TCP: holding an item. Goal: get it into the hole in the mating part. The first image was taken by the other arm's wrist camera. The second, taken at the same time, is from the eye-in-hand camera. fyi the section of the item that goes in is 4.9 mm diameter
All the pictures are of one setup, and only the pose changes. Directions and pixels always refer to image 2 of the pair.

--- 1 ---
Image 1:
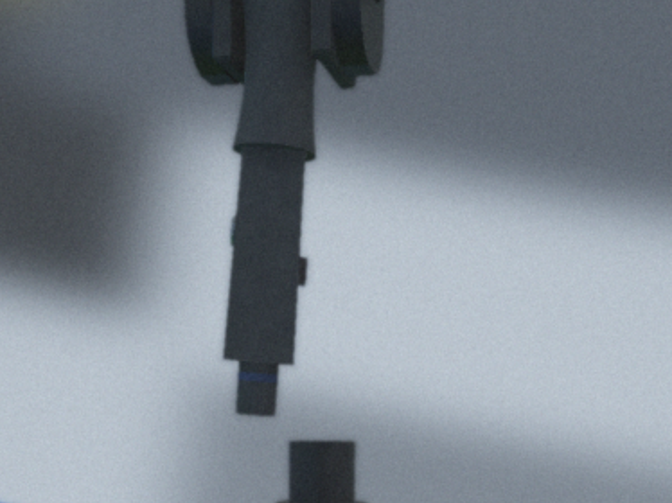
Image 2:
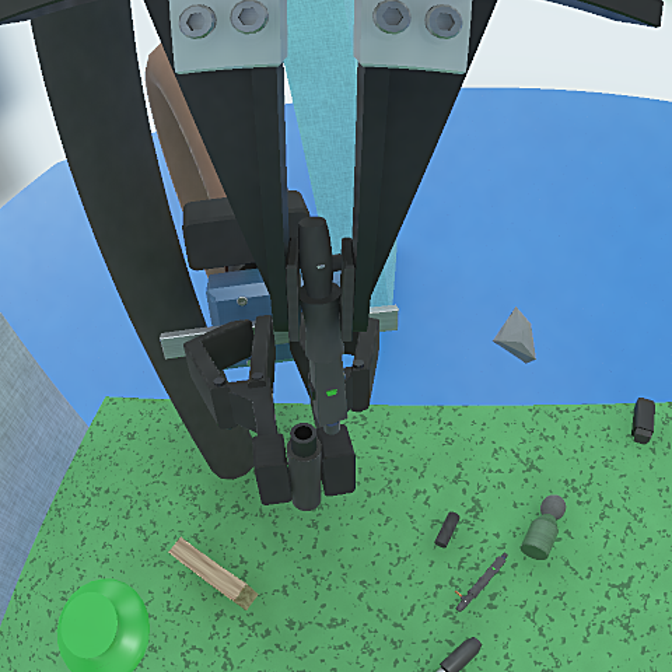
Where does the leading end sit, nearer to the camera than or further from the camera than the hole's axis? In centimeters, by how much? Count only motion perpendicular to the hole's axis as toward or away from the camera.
Nearer, 0.08 cm

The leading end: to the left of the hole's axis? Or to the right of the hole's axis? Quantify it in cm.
Right, 0.85 cm

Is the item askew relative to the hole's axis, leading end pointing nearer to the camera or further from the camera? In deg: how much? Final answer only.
Nearer, 0.8 degrees
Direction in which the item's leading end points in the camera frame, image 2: [0.08, 0.74, 0.67]

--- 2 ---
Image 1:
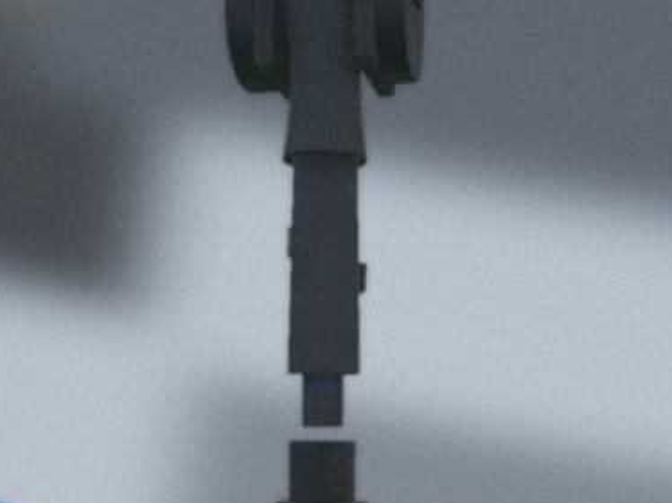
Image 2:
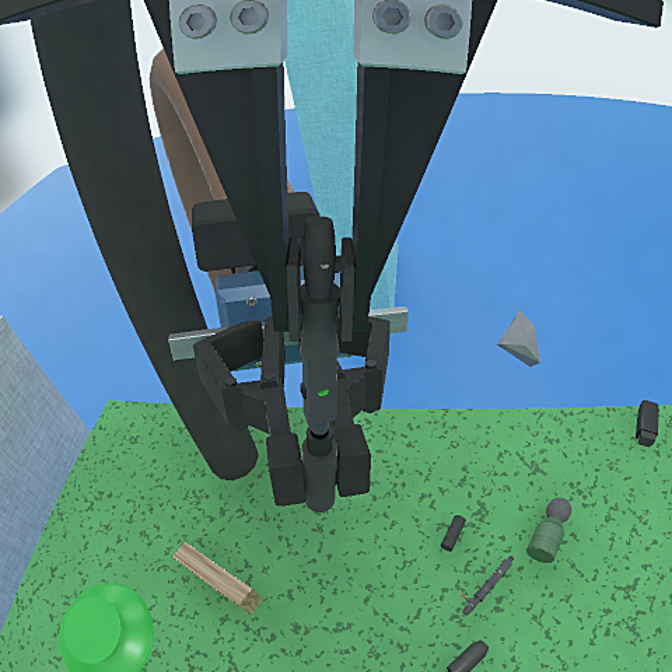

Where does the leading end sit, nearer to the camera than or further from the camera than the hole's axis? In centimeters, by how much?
0.00 cm

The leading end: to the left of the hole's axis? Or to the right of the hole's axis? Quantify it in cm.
0.00 cm

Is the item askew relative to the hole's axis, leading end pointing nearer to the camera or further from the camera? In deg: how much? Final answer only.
0.0 degrees
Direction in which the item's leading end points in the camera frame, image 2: [0.00, 0.74, 0.67]

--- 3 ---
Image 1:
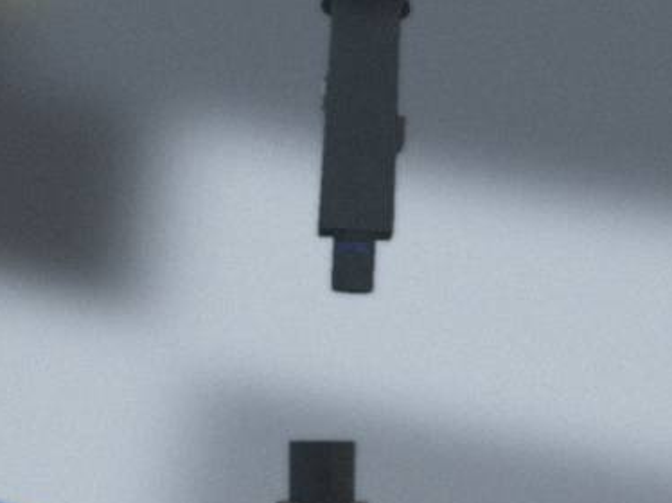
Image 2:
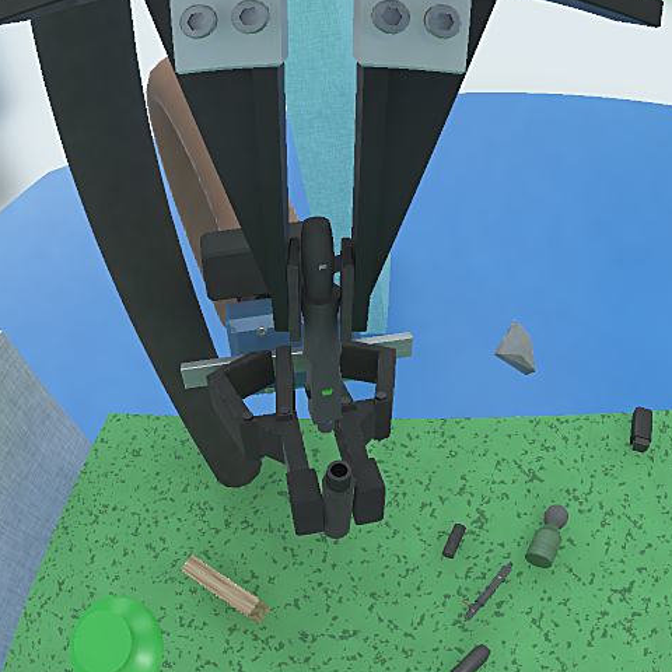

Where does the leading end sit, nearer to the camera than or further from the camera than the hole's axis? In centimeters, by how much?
Further, 0.37 cm

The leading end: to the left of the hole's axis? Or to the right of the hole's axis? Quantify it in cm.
Left, 0.46 cm

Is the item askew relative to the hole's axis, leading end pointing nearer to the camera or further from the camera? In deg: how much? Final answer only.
Further, 0.8 degrees
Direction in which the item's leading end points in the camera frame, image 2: [0.04, 0.73, 0.68]

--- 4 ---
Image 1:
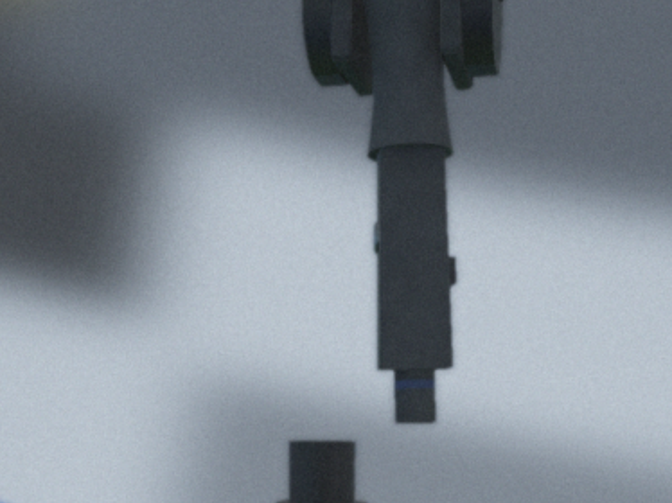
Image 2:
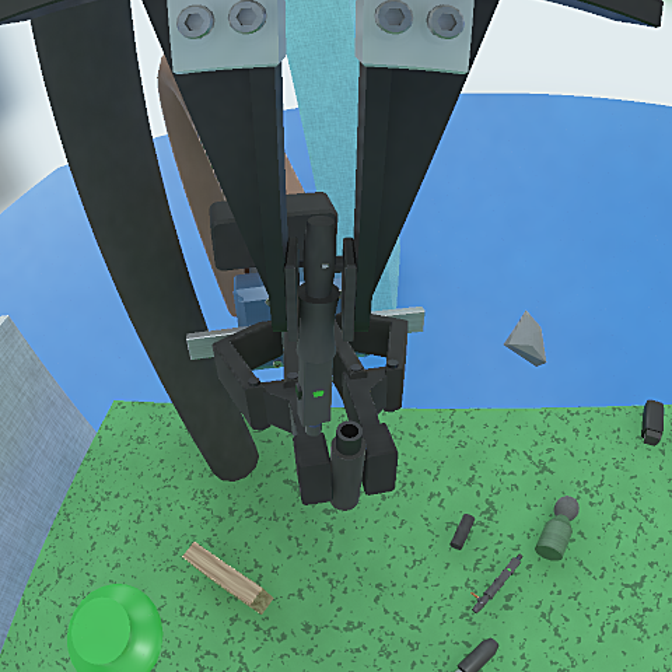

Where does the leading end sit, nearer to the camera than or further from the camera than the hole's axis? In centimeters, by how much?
Nearer, 0.19 cm

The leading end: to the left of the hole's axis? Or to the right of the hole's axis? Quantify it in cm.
Left, 1.07 cm

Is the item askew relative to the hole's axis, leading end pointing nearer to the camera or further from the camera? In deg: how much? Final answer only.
Nearer, 0.9 degrees
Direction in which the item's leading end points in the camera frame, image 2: [-0.03, 0.75, 0.66]

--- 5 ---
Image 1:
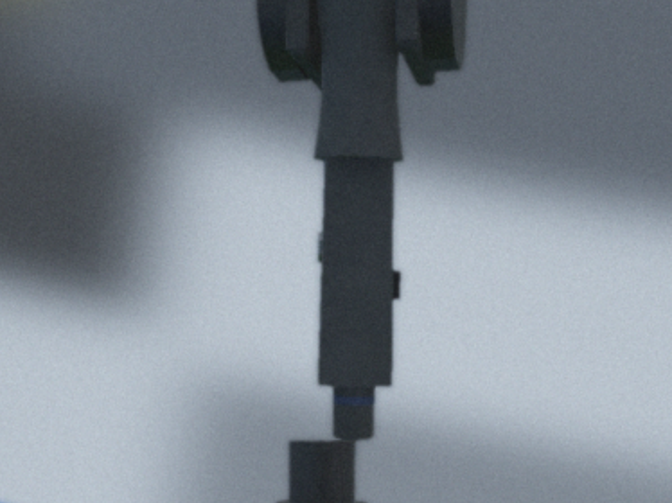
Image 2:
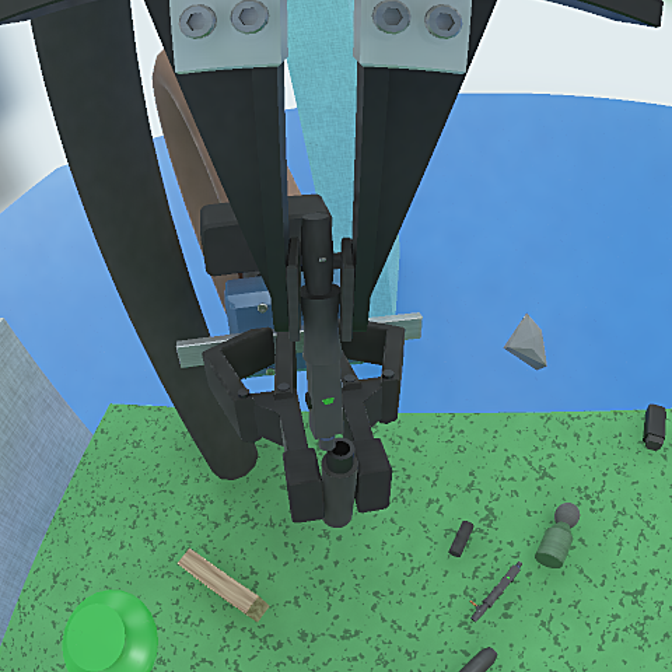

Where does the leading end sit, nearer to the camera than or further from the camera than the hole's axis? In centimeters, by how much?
Further, 0.05 cm

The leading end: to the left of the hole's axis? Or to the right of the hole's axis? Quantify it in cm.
Left, 0.39 cm

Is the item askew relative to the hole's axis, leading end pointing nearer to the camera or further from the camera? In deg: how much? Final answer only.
Nearer, 9.1 degrees
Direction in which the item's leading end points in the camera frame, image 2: [0.05, 0.84, 0.54]

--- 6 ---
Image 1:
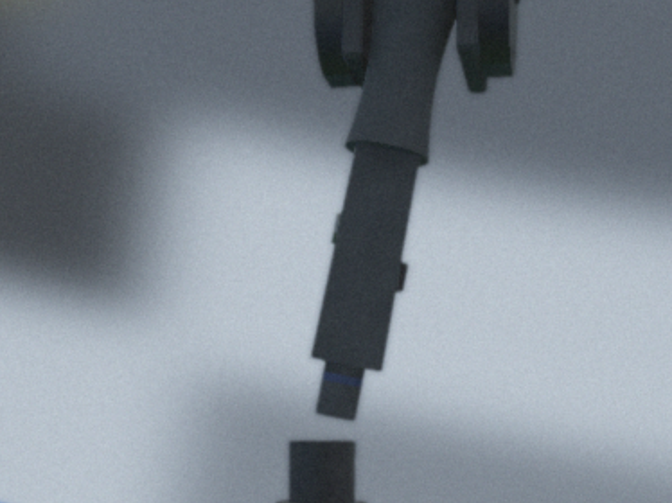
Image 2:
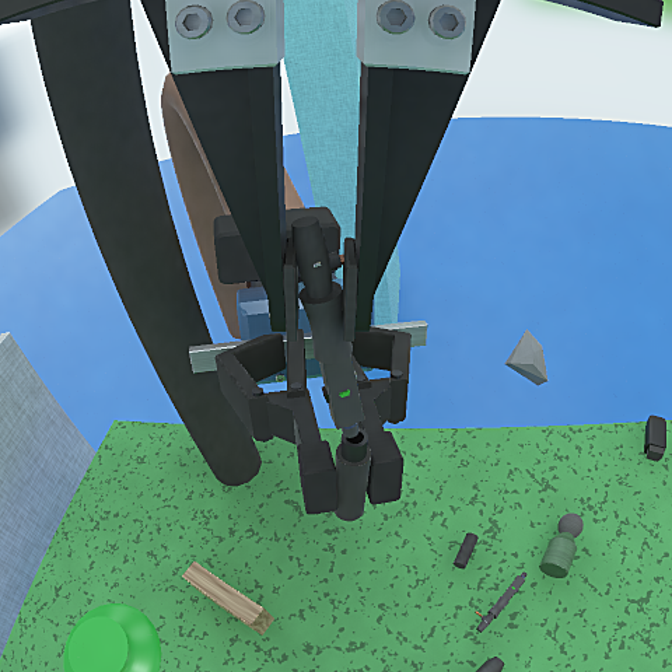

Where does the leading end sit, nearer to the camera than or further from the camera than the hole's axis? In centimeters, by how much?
Nearer, 0.06 cm

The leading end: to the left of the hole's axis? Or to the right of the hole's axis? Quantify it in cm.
Left, 0.13 cm

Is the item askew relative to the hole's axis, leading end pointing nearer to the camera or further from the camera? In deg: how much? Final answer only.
Further, 1.9 degrees
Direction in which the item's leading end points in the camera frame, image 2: [0.19, 0.76, 0.63]
